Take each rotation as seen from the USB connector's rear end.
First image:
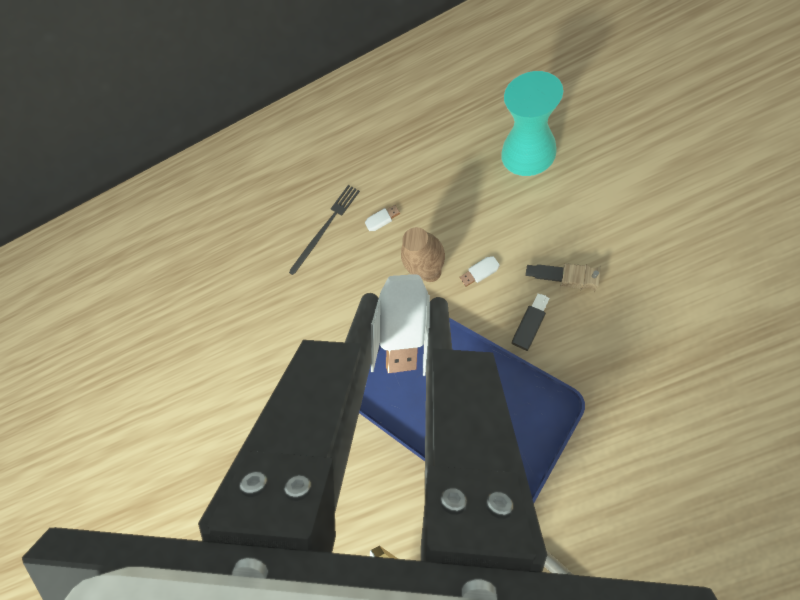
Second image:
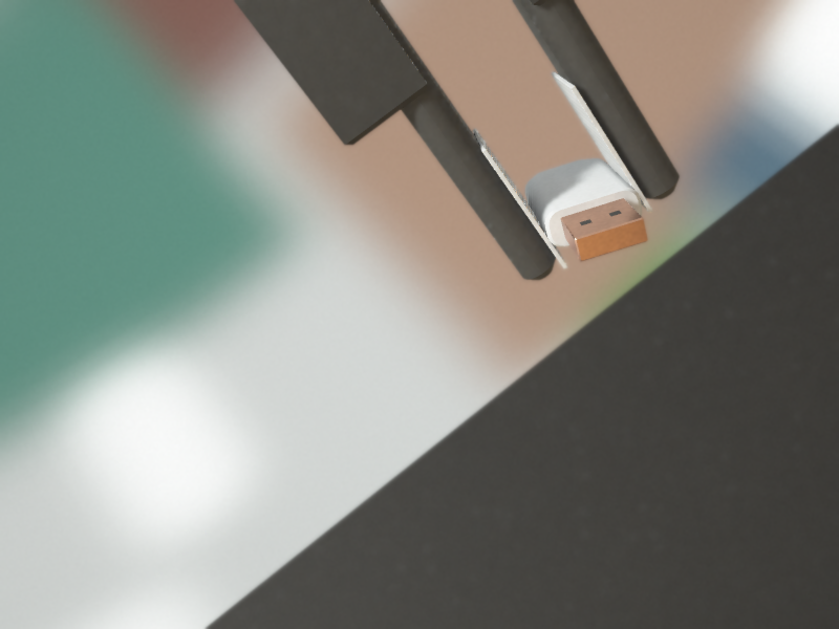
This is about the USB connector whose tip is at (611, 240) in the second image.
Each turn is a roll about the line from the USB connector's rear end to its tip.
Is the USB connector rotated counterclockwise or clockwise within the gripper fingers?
counterclockwise

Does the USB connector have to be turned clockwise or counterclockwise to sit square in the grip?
clockwise
